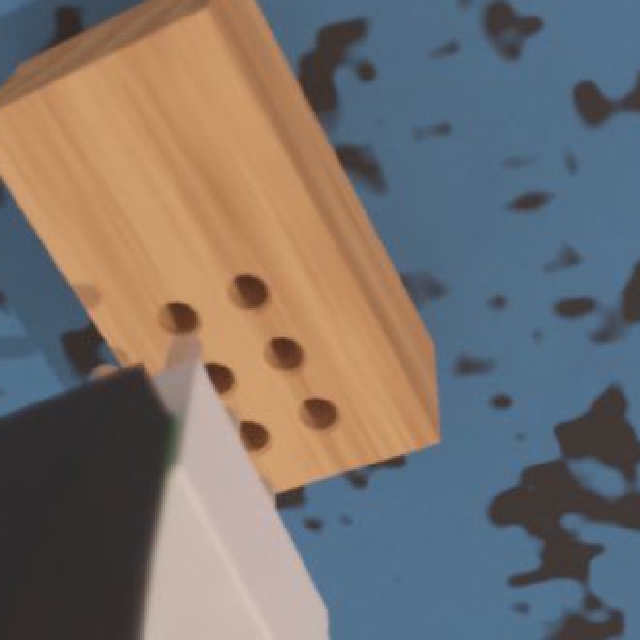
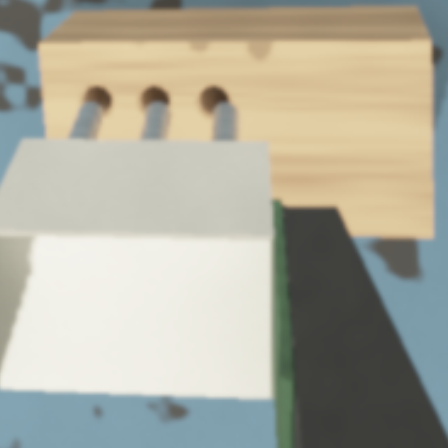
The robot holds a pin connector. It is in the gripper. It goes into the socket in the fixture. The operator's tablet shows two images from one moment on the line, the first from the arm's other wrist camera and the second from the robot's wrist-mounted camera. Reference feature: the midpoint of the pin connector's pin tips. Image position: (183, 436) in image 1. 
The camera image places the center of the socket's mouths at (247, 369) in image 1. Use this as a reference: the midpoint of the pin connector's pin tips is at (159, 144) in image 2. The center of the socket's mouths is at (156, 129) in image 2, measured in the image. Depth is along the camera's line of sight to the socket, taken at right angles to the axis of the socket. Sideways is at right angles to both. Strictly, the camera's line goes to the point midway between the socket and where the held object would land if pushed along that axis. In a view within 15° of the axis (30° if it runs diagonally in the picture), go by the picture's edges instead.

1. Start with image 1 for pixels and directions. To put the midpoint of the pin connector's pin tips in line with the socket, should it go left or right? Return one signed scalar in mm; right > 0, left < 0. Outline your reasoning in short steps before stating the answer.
Leading end at (183, 436), socket at (247, 369)
Gap along the axis ≈ 12.8 mm
Pushed straight in, it lands at (204, 356)
Its miss has a component of 44.7 px left
Scale that way ≈ 9.71 px/mm
Offset = 44.7 / 9.71 = 4.6 mm
So: 4.6
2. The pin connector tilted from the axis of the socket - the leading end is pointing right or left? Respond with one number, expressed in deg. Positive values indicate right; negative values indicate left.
-3
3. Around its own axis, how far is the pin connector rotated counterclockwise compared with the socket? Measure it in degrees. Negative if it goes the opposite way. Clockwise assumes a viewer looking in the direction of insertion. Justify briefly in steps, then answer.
Across its leading end, its midline runs from (135, 454) to (233, 417)
Matched to the socket, that would run from (136, 456) to (232, 415)
So it's rolled about 2° clockwise
So: -2
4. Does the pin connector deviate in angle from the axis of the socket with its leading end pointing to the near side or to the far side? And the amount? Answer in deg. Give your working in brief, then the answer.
If it were straight, the pin connector would be seen about 40° from end-on
It's seen about 31° from end-on
Its back end leans 40 - 31 = 9° to the near side, so its leading end points to the far side
So: Far side, 9 degrees
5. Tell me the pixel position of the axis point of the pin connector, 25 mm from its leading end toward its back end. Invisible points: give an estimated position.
(151, 620)
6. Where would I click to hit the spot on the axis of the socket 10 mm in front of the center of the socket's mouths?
(235, 431)
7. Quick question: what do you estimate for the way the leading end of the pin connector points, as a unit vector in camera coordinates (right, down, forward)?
[0.08, -0.30, 0.95]
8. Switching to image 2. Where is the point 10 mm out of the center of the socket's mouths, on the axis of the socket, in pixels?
(140, 160)
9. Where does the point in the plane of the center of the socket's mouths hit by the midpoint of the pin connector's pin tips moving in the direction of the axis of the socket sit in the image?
(177, 105)
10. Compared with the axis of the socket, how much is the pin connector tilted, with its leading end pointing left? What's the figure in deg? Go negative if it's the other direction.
8
